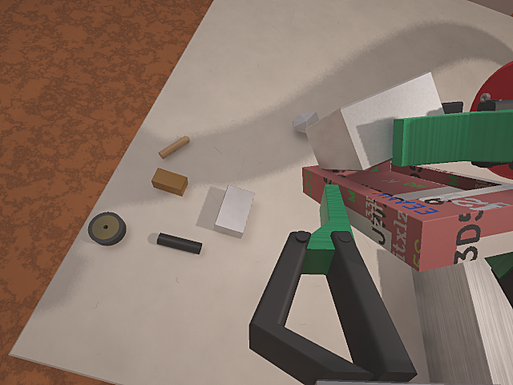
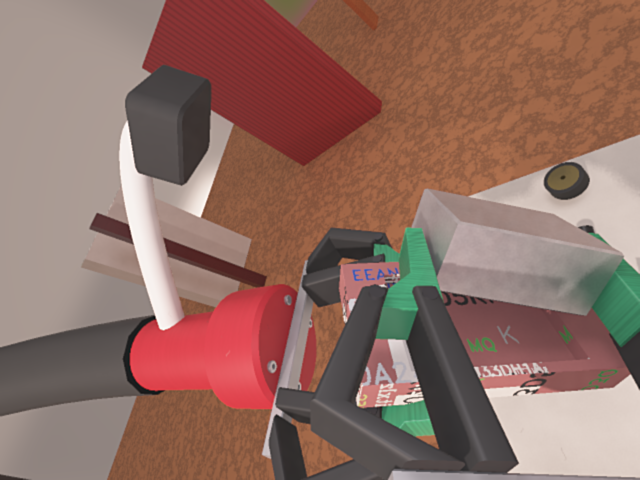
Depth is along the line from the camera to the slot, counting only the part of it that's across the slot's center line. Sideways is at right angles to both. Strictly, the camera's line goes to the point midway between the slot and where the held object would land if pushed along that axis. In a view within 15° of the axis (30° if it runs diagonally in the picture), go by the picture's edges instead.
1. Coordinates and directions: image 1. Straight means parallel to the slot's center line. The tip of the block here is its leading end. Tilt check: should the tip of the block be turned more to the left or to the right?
left
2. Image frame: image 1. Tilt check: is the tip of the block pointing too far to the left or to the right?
right
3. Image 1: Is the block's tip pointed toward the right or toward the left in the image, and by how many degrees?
Toward the right, 20°
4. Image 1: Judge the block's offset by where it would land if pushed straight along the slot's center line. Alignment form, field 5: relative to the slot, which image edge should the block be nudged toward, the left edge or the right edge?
Right edge
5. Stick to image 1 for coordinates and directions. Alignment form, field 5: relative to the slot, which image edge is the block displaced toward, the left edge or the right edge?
Left edge
